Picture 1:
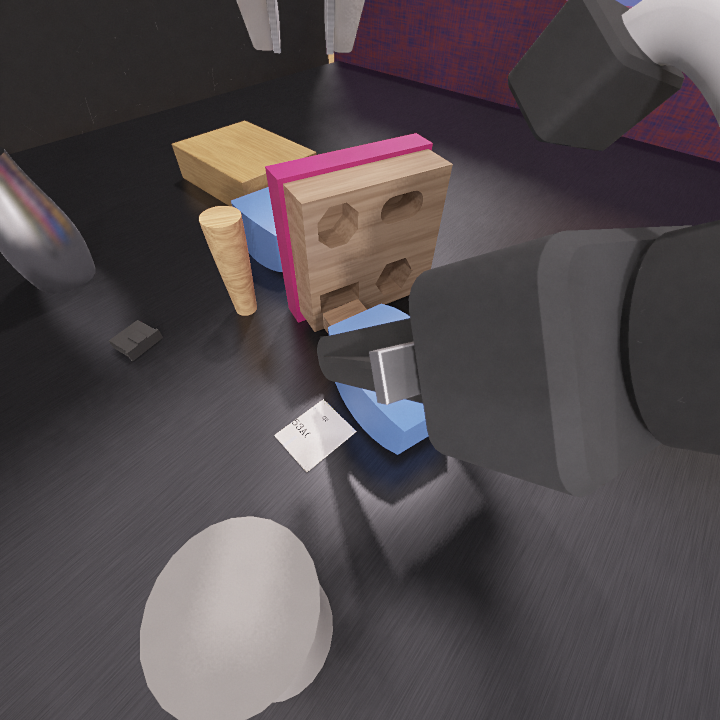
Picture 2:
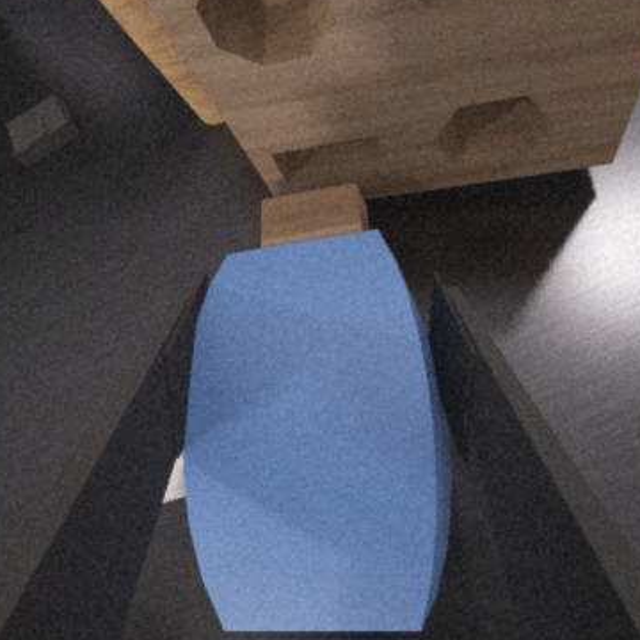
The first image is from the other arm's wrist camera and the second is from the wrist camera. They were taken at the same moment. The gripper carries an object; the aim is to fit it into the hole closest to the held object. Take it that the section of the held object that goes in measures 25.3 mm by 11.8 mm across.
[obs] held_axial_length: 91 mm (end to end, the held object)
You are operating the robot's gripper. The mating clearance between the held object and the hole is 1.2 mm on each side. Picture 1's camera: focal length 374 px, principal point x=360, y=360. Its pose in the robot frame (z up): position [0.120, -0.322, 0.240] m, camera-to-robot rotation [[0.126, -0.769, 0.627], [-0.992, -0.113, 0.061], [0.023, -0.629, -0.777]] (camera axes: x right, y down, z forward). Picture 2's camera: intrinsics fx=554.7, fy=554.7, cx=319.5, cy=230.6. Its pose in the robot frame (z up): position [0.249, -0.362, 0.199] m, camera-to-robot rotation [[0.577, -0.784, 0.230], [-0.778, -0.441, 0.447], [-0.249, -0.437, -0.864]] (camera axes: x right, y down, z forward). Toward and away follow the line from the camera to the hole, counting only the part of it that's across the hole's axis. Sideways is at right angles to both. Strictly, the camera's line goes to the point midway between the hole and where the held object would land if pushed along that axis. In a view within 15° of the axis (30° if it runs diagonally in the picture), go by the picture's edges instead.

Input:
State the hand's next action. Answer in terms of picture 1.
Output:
Tilt the object's rear end 4° nearer to the camera, pivoting on its tip. Move the object 6.0 mm to the right. Then guide it straight in.
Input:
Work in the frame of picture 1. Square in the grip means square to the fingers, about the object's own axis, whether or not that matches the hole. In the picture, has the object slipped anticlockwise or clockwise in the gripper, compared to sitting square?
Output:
anticlockwise
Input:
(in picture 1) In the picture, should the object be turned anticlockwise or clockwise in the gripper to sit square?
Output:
clockwise
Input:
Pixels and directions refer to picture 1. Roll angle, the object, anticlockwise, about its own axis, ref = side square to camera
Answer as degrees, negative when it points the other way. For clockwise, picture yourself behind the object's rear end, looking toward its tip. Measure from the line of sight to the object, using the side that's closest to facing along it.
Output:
-24
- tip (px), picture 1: x=340, y=312
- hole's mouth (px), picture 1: x=340, y=297
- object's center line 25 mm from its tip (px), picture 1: x=361, y=339
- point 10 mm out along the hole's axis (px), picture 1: x=347, y=306
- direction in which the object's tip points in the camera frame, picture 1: [-0.52, -0.70, 0.48]
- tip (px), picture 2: x=314, y=200
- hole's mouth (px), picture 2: x=329, y=160
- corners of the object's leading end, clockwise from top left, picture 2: x=263, y=199, x=354, y=182, x=363, y=201, x=278, y=216
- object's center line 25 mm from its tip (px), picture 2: x=319, y=291
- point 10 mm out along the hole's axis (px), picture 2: x=330, y=193
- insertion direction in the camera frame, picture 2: [-0.02, -0.89, 0.46]
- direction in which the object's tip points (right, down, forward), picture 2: [-0.06, -0.91, 0.41]
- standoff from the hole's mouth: 9.4 mm
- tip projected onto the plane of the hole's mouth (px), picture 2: x=313, y=170
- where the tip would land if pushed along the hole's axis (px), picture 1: x=333, y=303
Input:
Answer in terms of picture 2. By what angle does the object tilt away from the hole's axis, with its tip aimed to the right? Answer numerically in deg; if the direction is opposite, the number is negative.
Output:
-2
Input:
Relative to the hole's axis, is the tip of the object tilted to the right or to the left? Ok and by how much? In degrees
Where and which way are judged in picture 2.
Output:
2° left
